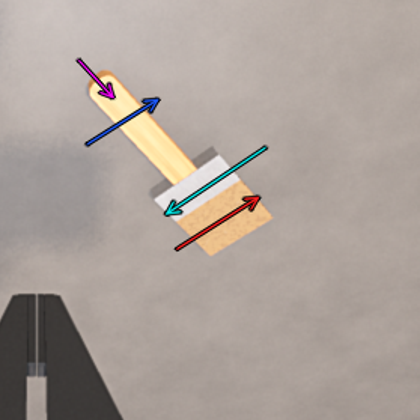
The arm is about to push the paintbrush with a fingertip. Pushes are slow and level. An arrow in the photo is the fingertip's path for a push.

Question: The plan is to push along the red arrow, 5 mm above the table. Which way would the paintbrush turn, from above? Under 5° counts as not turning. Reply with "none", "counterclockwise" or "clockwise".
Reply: counterclockwise
